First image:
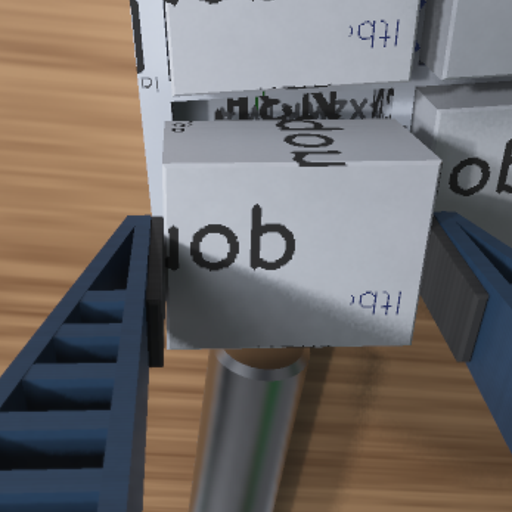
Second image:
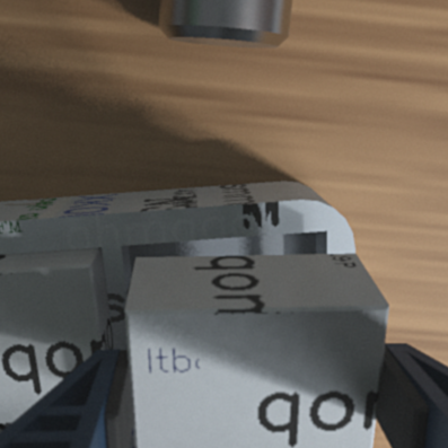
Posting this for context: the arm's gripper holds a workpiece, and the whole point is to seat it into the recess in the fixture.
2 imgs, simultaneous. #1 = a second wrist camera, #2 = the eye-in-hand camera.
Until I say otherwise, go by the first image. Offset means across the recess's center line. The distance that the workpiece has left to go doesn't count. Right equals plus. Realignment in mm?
2.6 mm
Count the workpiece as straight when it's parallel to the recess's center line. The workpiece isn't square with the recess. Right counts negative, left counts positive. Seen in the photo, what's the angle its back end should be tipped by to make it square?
2°
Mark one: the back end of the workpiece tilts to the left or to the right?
right
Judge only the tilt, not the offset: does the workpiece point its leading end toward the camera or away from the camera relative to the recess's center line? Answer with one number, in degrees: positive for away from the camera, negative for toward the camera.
6
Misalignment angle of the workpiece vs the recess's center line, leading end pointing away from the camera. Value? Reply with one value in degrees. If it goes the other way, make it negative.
6
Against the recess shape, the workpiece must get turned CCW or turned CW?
CCW
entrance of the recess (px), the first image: (281, 175)
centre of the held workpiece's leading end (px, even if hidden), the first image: (275, 203)
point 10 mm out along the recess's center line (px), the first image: (288, 199)
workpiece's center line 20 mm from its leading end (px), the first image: (292, 251)
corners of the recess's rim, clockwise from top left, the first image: (170, 101), (394, 87), (377, 239), (182, 251)
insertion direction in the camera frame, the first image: [-0.03, -0.52, 0.85]
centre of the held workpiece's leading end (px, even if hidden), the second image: (244, 332)
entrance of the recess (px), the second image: (228, 316)
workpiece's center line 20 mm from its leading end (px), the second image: (253, 386)
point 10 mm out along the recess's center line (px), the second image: (231, 333)
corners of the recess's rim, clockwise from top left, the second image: (121, 245), (327, 230), (328, 381), (138, 395)
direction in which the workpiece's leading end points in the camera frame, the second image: [-0.02, -0.43, 0.90]
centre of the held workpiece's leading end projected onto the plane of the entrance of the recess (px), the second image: (240, 313)
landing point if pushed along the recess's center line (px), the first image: (268, 177)
